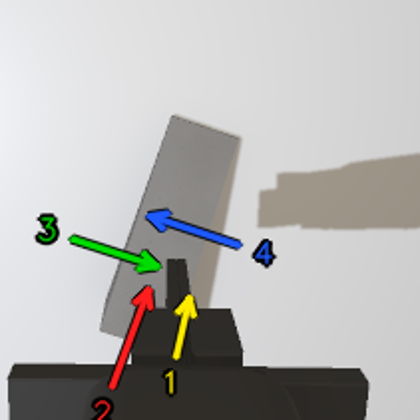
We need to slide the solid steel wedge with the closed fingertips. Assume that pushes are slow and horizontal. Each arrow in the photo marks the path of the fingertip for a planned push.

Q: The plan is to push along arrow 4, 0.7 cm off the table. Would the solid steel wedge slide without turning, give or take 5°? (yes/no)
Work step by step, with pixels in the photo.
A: The push goes from (238, 244) to (150, 216).
In the photo, it goes mostly left.
The center of mass is at (160, 253).
The push's line passes above the center of mass.
Pushing left, above the center of mass, turns it counterclockwise.
Answer: no
